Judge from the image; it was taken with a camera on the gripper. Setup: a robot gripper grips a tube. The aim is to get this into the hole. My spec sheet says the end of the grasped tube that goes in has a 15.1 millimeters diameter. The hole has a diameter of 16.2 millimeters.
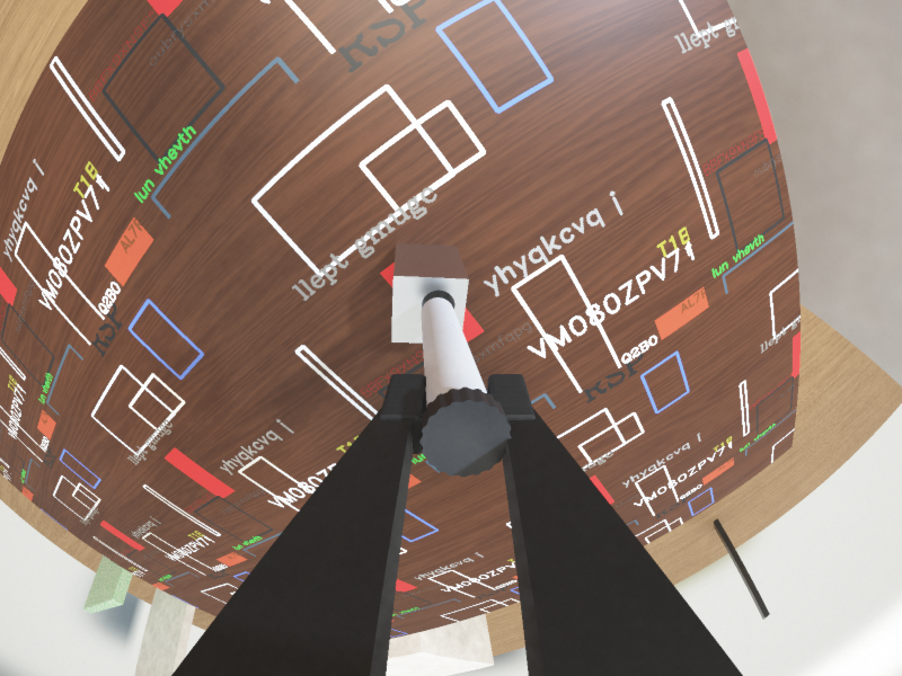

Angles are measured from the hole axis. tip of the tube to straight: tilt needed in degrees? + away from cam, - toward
-14°
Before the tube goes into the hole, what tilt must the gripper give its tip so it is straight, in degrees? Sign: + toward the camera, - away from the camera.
+14°
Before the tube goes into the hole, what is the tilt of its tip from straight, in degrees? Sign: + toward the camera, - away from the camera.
-14°
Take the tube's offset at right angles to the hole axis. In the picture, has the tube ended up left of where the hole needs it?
Yes
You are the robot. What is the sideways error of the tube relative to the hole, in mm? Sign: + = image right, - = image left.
-0.9 mm
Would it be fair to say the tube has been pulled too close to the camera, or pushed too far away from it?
pulled
